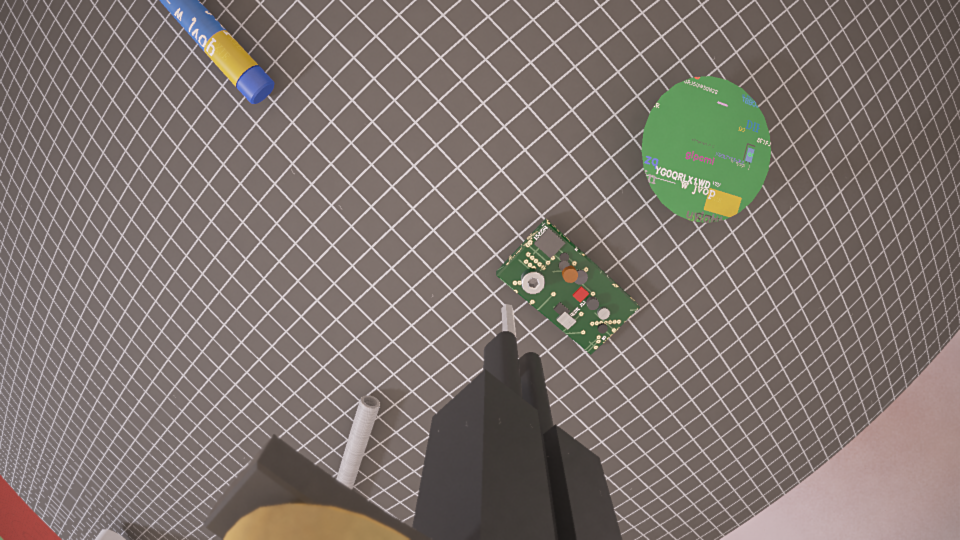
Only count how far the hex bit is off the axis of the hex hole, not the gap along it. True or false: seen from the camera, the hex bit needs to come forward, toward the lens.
False
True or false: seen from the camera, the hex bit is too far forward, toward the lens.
True
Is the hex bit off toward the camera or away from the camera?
toward the camera
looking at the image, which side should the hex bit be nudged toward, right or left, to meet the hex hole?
right
